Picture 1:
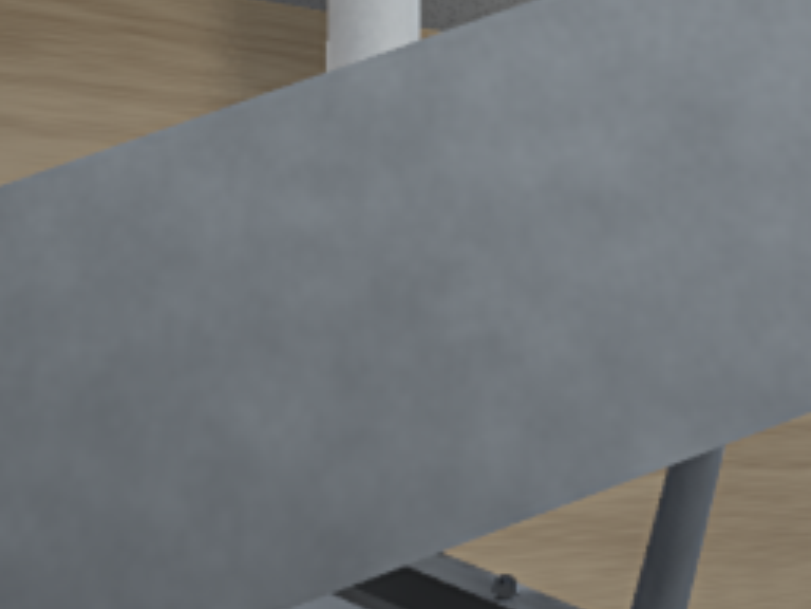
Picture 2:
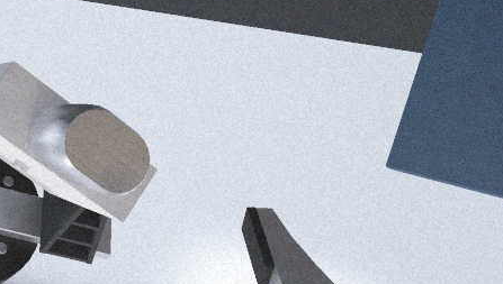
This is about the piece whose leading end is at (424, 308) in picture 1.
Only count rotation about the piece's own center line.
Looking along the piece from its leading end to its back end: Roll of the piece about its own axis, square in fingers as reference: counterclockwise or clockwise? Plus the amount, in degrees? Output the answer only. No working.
Clockwise, 19°
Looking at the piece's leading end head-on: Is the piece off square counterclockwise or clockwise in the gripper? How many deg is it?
Clockwise, 19°
